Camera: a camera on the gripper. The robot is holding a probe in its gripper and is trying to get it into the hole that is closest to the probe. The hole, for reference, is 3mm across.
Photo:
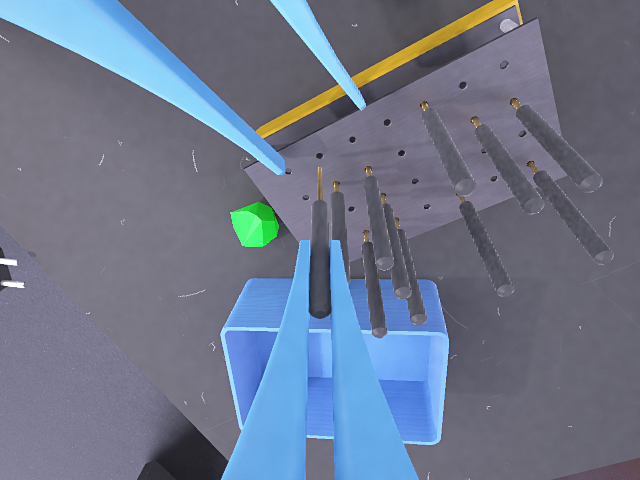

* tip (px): [319, 165]
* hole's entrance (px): [319, 156]
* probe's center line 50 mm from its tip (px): [319, 229]
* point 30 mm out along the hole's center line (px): [319, 191]
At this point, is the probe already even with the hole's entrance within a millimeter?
no
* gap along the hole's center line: 7 mm
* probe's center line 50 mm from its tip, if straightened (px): [319, 234]
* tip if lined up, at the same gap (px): [319, 163]
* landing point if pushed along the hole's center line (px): [319, 158]
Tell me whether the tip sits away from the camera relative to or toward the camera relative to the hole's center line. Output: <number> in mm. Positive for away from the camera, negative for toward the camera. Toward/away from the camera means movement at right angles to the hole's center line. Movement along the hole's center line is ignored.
1
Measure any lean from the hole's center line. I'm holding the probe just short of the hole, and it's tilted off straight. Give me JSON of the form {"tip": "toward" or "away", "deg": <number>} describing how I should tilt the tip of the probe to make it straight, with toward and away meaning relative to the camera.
{"tip": "toward", "deg": 2}
